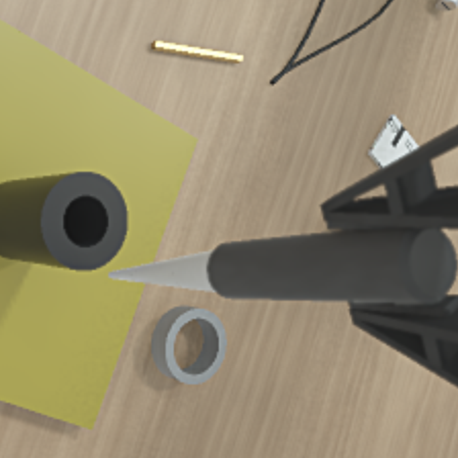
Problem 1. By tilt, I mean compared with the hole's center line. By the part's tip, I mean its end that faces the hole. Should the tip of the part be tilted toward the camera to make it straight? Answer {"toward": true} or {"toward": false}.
{"toward": true}

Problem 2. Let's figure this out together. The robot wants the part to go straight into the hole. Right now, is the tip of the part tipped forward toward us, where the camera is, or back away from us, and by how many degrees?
Back away from us, 3 degrees.

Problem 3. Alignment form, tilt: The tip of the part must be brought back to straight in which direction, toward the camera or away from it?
The tip must be brought back 3° toward the camera.

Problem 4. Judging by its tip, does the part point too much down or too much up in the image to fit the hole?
down

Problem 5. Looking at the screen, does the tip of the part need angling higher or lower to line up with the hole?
Higher

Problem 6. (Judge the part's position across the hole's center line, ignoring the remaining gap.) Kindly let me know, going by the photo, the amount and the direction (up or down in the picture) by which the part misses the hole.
Down, 14 mm

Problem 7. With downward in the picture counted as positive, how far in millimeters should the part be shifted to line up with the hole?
-14 mm

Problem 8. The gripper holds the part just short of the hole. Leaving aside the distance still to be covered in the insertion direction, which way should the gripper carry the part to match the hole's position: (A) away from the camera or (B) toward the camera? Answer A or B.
B

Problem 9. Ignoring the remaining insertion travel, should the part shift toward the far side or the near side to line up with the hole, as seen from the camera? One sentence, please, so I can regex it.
It should shift toward the near side.
